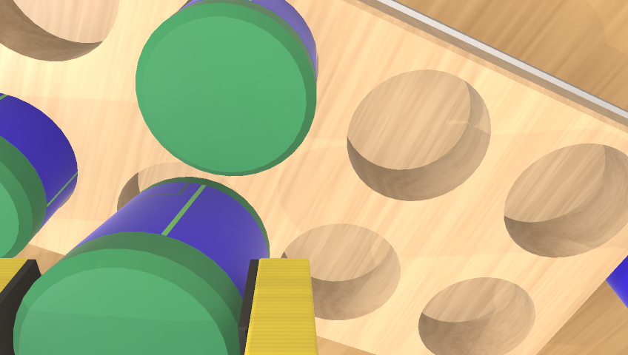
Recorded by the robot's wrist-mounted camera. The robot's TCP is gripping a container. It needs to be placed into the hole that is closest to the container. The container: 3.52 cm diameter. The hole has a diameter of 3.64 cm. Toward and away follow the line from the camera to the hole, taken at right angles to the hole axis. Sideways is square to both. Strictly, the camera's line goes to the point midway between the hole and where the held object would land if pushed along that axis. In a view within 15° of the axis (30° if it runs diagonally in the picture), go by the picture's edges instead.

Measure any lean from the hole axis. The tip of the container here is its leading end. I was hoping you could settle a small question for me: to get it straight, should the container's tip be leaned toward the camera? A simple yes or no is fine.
Yes
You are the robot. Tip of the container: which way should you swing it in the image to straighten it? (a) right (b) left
b
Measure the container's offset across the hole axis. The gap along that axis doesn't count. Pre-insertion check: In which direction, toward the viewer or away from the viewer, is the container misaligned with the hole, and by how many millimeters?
Toward the viewer, 10 mm
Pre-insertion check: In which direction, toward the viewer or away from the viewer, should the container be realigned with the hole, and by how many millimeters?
Away from the viewer, 10 mm
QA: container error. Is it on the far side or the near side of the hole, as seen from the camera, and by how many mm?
Near side, 10 mm
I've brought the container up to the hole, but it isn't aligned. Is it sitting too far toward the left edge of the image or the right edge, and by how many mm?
The right edge, 5 mm
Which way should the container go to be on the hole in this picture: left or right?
left
